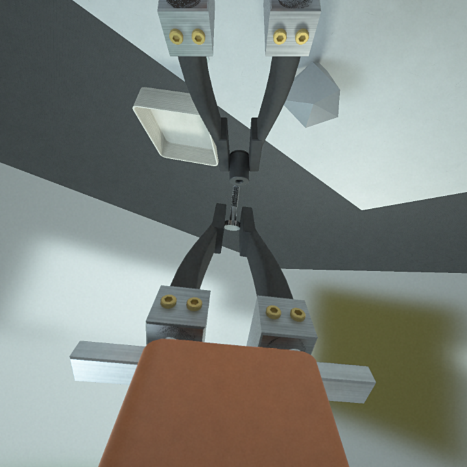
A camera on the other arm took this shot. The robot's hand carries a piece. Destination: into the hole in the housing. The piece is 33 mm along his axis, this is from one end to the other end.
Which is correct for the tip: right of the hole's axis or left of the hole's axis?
Left
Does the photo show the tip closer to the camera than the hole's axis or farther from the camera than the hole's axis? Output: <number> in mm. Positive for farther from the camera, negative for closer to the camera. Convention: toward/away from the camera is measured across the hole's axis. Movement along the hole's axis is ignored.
-5
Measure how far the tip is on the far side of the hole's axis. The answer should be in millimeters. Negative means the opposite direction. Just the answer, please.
-5
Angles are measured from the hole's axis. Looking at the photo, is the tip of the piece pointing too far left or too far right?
It's pointing too far right.
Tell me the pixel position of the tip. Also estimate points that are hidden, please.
[236, 186]
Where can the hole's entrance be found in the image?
[239, 181]
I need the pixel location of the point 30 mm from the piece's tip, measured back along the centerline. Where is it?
[232, 224]
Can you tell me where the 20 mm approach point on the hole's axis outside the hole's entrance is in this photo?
[239, 205]
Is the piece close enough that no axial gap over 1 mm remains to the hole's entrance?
No
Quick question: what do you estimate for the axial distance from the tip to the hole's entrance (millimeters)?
7 mm
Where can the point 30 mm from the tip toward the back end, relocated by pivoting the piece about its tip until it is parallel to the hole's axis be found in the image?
[236, 225]
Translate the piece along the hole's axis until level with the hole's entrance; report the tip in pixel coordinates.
[236, 178]
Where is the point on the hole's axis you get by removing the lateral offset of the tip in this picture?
[239, 190]
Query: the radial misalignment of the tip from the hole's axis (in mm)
6 mm
